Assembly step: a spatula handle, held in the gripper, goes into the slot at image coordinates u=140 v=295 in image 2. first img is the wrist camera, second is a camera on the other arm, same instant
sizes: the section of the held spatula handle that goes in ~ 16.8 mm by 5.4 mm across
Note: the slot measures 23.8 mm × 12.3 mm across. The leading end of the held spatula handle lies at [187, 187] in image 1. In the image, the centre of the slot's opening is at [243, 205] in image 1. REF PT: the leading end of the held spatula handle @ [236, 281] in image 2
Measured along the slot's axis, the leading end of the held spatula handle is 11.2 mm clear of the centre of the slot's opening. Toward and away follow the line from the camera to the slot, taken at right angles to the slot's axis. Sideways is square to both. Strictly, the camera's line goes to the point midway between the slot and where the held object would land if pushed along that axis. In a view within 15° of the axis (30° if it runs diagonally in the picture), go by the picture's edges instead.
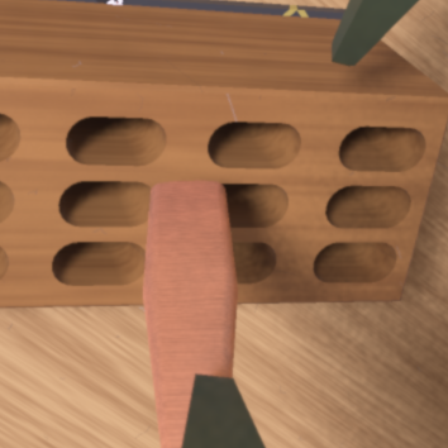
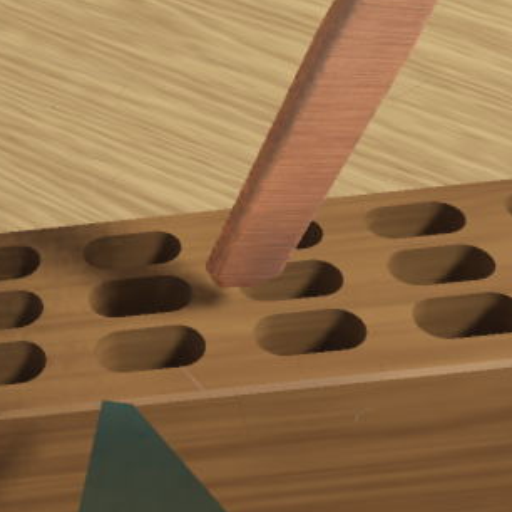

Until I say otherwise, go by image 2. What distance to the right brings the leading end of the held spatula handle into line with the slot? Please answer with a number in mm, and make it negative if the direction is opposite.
-20.6
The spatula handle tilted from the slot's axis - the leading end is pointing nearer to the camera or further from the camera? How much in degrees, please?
4 degrees further
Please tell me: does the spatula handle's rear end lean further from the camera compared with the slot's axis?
no
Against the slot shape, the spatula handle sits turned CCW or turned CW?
CCW
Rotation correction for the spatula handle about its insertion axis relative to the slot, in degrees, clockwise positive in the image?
+9
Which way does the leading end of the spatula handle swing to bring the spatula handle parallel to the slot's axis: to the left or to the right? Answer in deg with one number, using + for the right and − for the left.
16
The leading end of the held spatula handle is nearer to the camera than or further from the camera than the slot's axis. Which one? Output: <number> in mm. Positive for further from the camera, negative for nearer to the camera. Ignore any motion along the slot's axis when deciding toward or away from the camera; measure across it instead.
-6.8
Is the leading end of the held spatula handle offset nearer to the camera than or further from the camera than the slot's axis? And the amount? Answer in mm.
6.8 mm nearer
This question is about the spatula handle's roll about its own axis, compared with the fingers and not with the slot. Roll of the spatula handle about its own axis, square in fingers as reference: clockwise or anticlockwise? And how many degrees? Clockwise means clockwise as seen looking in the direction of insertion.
9 degrees anticlockwise
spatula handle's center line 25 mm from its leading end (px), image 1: [188, 227]
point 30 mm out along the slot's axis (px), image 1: [284, 269]
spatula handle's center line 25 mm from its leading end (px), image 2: [285, 190]
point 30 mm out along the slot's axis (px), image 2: [137, 186]
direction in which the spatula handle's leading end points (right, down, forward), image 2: [-0.19, 0.60, 0.77]
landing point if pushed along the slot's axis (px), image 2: [233, 319]
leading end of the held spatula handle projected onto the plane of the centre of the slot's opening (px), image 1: [175, 166]
